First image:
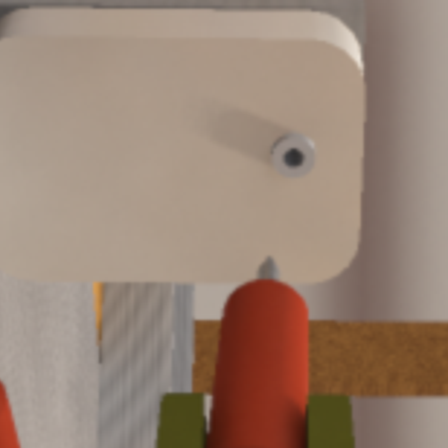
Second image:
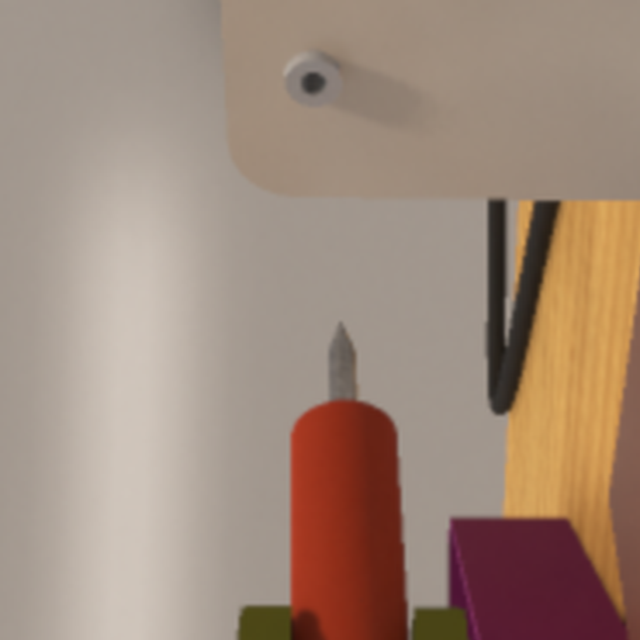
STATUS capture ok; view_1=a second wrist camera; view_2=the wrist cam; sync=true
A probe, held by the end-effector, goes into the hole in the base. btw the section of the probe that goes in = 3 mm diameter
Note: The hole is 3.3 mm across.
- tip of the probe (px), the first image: (269, 257)
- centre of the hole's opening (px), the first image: (293, 158)
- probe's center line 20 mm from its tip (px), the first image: (264, 333)
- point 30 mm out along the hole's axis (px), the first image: (297, 248)
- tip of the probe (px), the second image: (340, 323)
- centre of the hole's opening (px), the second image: (313, 83)
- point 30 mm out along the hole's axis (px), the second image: (306, 240)
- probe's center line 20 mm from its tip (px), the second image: (345, 465)
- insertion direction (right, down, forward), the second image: [0.00, -0.65, 0.76]
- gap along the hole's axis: 0.039 m
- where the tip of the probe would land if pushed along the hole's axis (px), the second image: (345, 108)
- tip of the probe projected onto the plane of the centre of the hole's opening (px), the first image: (269, 136)
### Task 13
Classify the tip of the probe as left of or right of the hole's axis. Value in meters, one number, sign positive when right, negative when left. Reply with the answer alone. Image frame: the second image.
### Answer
0.004
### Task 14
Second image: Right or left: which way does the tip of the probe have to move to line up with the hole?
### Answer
left
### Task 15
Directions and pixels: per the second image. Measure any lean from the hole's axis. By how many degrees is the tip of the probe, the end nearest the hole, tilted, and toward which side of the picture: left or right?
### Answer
2° to the left
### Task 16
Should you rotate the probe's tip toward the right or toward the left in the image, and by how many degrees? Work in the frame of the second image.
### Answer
Toward the right, 2°
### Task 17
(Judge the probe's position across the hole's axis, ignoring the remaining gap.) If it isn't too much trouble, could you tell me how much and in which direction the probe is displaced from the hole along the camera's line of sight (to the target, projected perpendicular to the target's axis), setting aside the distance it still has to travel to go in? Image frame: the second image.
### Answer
4 mm away from the camera
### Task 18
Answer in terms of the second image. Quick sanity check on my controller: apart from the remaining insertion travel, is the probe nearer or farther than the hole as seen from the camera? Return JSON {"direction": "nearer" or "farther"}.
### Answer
{"direction": "farther"}
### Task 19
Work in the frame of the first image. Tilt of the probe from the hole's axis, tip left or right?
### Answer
right
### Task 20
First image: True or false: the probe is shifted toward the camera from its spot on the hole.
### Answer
True
